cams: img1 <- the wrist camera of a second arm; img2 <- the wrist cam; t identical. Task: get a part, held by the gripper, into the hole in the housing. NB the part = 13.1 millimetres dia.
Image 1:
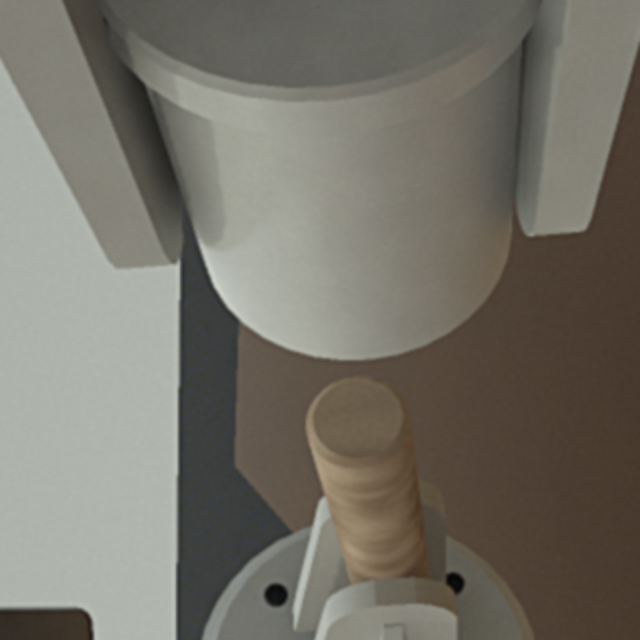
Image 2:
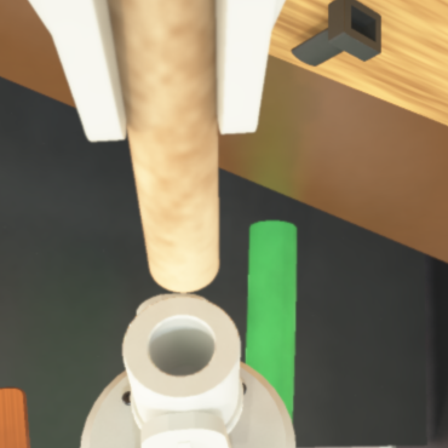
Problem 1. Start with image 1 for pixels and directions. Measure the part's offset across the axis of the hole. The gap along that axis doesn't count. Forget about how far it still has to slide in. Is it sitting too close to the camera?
No
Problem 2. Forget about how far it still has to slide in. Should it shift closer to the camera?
Yes
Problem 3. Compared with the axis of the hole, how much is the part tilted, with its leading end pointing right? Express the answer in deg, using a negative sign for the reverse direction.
-1
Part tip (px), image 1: x=357, y=417
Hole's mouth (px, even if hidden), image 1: x=357, y=231
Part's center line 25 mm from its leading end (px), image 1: x=375, y=505
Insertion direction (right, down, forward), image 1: [0.00, -0.37, -0.93]
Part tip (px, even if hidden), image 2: x=184, y=266
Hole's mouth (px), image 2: x=181, y=345
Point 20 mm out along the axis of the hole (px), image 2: x=176, y=301
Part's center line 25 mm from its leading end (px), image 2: x=176, y=173
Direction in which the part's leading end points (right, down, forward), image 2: [-0.02, 0.49, 0.87]
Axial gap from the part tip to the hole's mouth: 37.2 mm
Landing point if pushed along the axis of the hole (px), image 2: x=192, y=356
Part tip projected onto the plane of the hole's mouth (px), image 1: x=322, y=214
